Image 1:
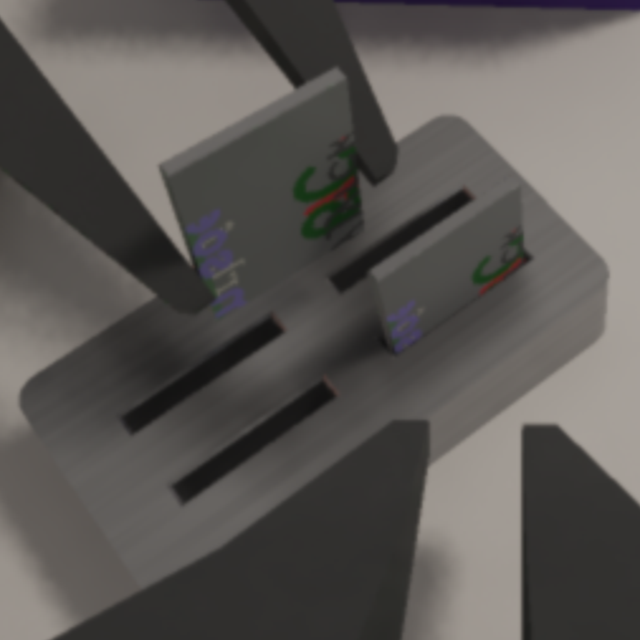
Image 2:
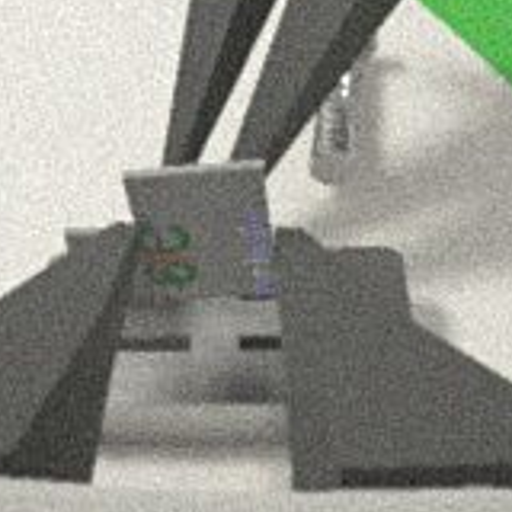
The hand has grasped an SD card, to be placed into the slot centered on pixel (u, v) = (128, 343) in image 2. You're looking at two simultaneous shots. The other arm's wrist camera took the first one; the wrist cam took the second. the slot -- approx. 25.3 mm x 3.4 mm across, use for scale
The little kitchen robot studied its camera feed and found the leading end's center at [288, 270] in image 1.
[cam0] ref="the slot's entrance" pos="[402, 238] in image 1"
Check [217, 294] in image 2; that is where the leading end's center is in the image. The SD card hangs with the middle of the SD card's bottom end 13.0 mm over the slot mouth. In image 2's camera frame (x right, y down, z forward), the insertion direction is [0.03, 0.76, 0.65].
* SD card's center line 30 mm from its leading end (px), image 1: [257, 130]
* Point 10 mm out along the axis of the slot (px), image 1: [394, 201]
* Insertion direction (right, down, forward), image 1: [0.01, 0.47, 0.88]
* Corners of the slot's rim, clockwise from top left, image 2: [69, 335], [190, 336], [189, 349], [66, 348]
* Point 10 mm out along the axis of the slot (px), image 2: [121, 312]
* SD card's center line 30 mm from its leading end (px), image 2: [193, 177]
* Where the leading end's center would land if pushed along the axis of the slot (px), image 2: [220, 336]
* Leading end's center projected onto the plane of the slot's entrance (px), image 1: [305, 316]
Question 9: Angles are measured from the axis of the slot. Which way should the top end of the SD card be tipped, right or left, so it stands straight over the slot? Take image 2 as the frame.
It should be tipped right.
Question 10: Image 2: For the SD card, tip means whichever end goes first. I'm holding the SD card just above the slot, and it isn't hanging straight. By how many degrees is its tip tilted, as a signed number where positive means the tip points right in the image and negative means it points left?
4.1°
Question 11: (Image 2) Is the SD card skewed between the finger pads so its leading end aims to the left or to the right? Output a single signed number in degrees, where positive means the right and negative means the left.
8.3
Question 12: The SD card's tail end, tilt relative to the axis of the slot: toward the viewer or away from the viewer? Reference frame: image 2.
Away
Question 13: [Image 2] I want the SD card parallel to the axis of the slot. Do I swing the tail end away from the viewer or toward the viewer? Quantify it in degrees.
Toward, 1.8°
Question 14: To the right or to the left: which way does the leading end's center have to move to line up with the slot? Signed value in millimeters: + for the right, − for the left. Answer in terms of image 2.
-18.8
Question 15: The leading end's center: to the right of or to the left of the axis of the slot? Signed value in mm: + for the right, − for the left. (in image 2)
18.8
